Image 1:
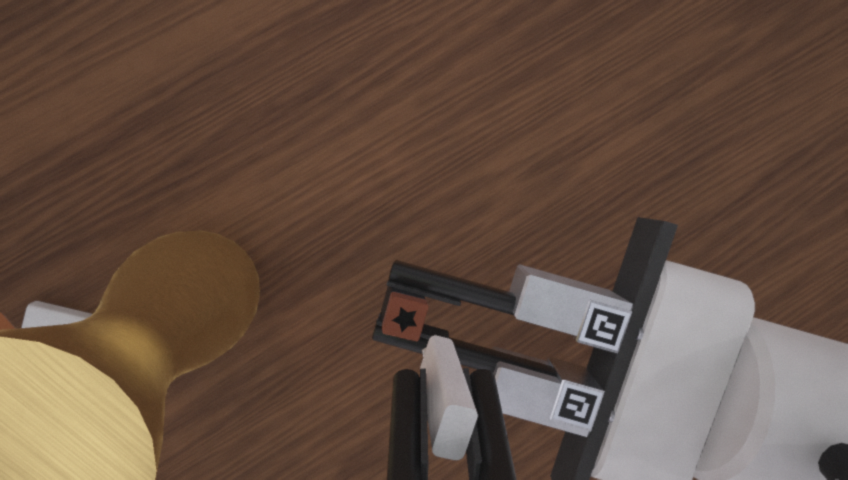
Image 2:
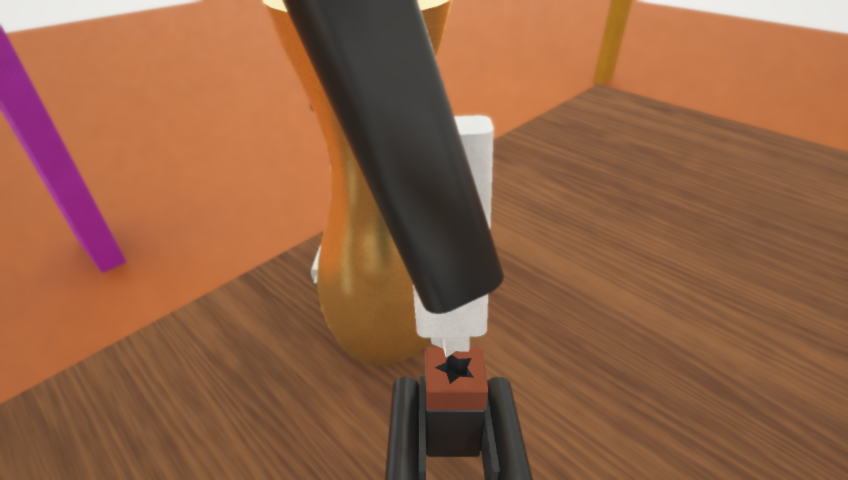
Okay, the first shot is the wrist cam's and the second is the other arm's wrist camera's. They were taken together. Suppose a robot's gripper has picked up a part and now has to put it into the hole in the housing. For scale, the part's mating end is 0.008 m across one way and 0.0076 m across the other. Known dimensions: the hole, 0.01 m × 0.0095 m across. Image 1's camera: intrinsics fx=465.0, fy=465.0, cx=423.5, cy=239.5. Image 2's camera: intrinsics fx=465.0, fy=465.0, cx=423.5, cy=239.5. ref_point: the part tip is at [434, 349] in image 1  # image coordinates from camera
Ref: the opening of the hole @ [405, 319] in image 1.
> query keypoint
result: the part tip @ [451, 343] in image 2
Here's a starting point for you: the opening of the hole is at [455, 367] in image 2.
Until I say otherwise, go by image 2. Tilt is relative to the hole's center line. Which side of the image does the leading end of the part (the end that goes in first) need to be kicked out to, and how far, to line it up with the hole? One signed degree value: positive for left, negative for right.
3°
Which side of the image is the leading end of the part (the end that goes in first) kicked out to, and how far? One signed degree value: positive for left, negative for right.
-3°
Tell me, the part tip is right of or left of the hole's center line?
left
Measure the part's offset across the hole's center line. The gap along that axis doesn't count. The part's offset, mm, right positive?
-1 mm
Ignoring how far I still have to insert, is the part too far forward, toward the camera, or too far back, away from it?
It's too far forward.
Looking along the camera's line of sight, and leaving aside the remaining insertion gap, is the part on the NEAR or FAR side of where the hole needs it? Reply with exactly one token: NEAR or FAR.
NEAR
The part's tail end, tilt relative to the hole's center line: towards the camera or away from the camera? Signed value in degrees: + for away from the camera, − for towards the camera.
1
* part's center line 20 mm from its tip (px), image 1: [441, 378]
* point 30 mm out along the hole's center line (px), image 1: [412, 350]
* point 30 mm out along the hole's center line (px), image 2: [461, 270]
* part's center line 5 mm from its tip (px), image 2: [451, 325]
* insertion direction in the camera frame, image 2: [0.00, 0.83, 0.56]
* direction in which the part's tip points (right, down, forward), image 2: [0.05, 0.83, 0.55]
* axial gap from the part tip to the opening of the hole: 18 mm
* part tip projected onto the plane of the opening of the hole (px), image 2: [449, 399]
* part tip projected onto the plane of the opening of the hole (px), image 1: [428, 330]
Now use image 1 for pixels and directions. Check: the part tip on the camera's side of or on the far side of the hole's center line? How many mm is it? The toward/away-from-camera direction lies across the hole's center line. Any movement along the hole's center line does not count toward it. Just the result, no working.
6 mm to the far side
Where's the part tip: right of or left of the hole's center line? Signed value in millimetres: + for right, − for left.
7
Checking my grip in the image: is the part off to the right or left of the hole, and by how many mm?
Right, 7 mm
